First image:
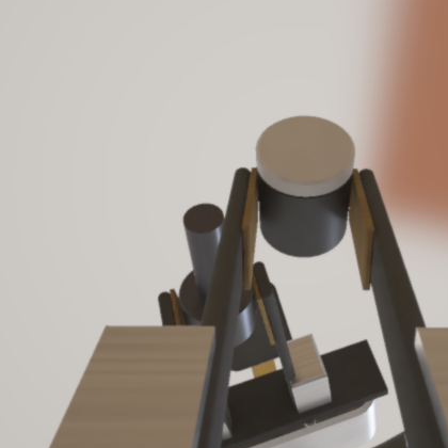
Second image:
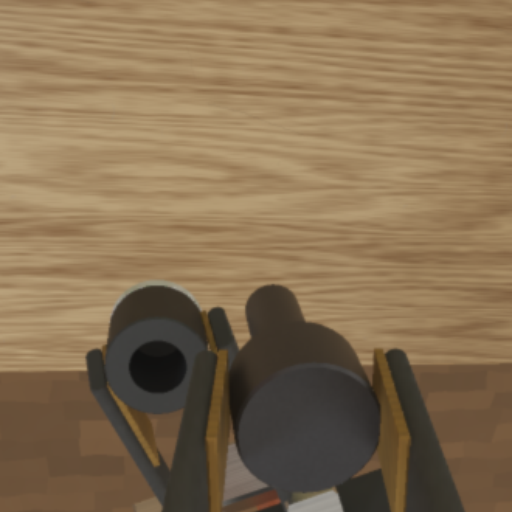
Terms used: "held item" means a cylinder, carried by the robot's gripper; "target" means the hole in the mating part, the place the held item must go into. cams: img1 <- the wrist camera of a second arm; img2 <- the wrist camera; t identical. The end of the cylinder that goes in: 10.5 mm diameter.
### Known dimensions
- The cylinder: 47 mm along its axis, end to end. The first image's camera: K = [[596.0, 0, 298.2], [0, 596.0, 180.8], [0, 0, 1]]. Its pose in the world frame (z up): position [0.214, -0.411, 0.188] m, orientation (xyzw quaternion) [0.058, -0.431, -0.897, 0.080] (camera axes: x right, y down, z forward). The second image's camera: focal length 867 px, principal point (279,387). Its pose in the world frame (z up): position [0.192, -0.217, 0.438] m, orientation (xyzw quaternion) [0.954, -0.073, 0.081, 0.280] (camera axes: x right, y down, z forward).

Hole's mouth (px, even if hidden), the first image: (303,223)
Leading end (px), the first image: (203,217)
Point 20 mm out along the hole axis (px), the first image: (301,269)
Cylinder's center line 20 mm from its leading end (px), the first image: (212,266)
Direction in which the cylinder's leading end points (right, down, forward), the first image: [-0.01, -0.72, -0.70]
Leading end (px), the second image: (272,309)
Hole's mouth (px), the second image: (157,367)
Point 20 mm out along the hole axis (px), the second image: (158,410)
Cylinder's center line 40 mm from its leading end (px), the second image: (302,409)
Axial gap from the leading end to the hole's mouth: 5 mm
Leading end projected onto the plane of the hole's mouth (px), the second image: (268,301)
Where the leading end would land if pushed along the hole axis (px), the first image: (201,204)
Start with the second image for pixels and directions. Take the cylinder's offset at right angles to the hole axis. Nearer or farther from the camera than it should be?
nearer
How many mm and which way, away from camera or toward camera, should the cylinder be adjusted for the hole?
10 mm away from the camera.
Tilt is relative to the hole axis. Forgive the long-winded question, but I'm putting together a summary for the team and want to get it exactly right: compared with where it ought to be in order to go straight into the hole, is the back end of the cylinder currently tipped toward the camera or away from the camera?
Away
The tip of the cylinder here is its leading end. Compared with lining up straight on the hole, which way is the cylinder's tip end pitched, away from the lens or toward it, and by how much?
Toward the lens, 3°
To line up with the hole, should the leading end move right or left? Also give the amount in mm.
Left, 24 mm
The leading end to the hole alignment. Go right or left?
Left
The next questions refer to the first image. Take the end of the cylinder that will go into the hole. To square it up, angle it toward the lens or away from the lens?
Toward the lens
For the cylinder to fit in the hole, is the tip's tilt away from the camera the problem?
Yes
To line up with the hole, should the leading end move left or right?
Right
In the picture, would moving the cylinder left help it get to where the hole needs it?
No
